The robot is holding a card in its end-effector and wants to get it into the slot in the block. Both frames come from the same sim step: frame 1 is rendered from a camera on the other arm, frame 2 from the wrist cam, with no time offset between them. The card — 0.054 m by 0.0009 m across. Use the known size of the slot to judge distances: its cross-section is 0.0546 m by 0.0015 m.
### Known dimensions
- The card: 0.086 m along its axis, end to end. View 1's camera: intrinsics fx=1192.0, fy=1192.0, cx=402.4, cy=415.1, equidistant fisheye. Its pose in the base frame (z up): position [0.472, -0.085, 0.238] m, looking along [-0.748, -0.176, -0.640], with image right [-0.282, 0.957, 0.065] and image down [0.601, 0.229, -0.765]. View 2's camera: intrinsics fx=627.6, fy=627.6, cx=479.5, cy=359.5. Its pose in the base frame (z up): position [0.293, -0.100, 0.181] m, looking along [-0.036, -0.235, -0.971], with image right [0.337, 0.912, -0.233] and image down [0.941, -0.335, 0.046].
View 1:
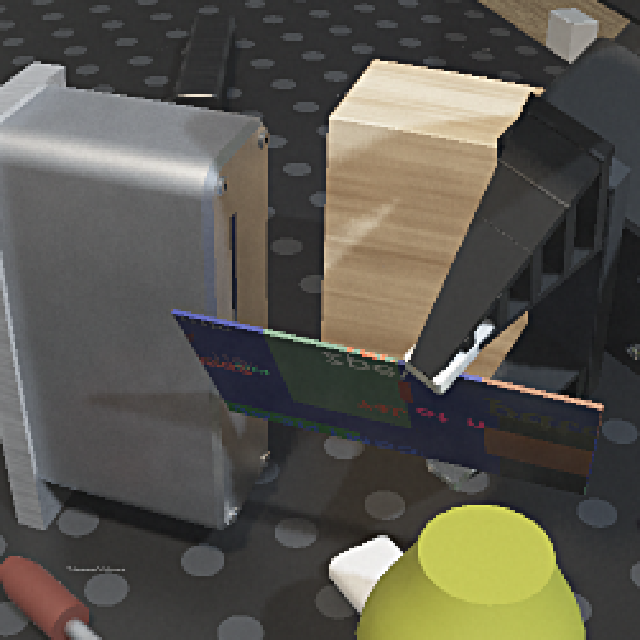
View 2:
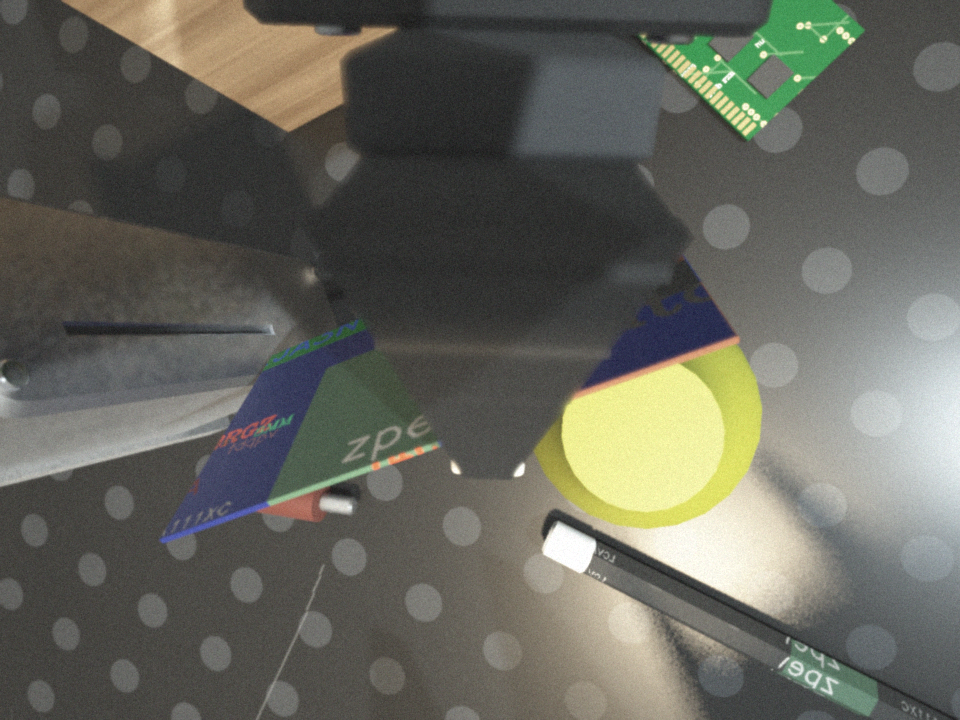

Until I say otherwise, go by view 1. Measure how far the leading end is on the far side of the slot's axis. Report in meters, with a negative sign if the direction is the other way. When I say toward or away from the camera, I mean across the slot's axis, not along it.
-0.0170

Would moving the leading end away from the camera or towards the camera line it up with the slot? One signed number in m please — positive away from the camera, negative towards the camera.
0.0170

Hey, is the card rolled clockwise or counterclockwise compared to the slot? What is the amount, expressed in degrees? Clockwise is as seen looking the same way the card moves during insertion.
counterclockwise, 30.4°

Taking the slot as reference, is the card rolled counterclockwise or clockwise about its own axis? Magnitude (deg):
counterclockwise, 30.4°

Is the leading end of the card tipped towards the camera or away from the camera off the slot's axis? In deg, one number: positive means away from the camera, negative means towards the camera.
-0.4

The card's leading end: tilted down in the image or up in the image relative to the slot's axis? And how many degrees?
down, 0.3°
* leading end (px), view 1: (203, 364)
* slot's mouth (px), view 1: (235, 318)
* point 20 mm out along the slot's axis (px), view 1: (316, 336)
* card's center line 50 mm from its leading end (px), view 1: (424, 415)
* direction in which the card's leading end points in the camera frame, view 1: [-0.96, -0.22, 0.17]
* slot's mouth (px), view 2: (192, 329)
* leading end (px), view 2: (227, 431)
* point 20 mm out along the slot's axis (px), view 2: (280, 291)
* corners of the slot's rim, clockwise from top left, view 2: (71, 324), (269, 326), (271, 332), (74, 333)
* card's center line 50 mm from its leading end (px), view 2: (470, 336)
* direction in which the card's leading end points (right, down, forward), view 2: [-0.91, 0.34, 0.23]
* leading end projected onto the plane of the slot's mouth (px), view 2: (222, 433)
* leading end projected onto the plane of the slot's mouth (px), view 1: (198, 363)

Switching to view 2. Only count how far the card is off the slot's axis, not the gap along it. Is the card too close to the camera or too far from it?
Too close

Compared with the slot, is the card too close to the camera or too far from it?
Too close

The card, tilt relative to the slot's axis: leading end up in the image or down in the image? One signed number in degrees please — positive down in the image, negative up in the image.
0.5
